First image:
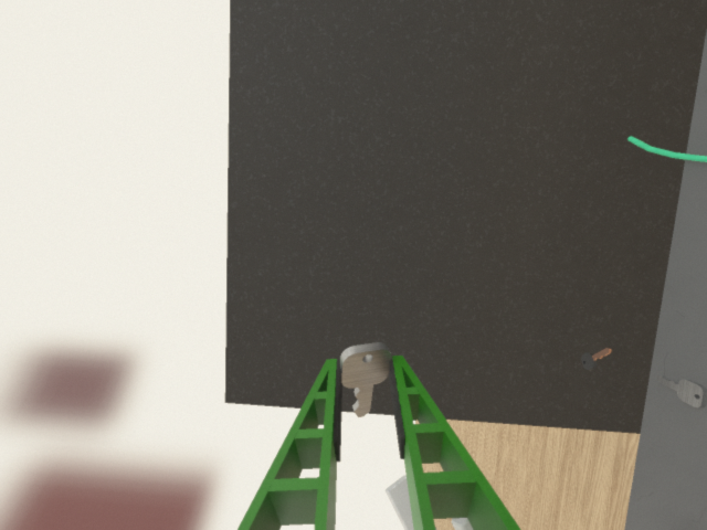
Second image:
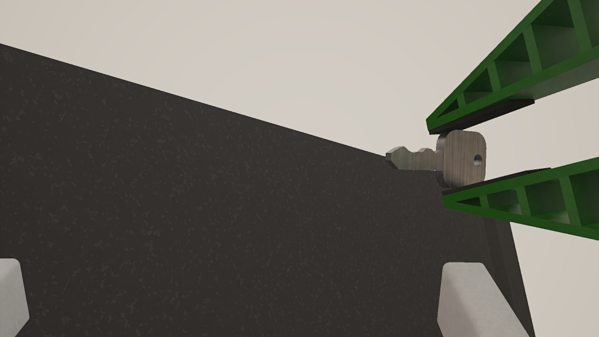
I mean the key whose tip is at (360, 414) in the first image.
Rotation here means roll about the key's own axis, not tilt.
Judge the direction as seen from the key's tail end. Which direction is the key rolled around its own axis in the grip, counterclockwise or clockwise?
Counterclockwise
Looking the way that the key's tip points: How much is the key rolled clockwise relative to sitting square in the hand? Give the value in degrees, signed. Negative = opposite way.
-13
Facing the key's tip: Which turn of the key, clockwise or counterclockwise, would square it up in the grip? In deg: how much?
13 degrees counterclockwise
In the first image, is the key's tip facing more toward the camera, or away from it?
Away
